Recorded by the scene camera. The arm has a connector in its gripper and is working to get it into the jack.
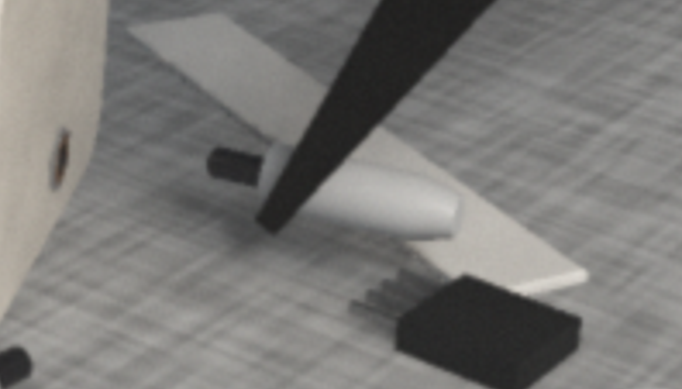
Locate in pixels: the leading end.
[210, 160]
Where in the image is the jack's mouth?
[62, 159]
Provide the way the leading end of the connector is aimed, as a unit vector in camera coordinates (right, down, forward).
[-0.94, -0.17, 0.29]
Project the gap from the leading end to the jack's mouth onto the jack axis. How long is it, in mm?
26 mm
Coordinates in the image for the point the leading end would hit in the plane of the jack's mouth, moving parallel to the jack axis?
[64, 140]
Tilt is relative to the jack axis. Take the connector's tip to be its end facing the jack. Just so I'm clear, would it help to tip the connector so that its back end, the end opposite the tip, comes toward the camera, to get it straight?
No
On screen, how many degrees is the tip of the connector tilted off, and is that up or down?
4.4°, up
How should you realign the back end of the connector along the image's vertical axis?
Tilt it up
